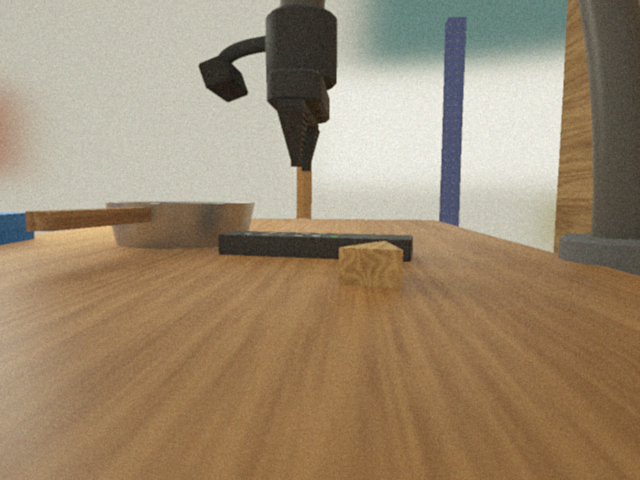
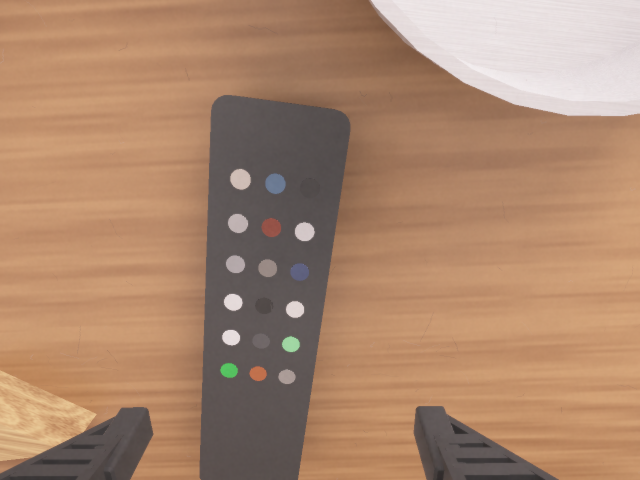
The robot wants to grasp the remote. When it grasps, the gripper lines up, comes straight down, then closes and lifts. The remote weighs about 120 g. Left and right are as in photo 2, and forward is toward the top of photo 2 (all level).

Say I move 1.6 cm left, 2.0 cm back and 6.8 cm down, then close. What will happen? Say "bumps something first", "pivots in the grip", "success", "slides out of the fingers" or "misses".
success

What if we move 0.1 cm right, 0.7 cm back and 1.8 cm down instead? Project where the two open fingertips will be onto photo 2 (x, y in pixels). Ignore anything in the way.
[184, 389] and [400, 388]

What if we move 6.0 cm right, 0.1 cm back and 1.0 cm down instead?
[396, 395] and [636, 394]
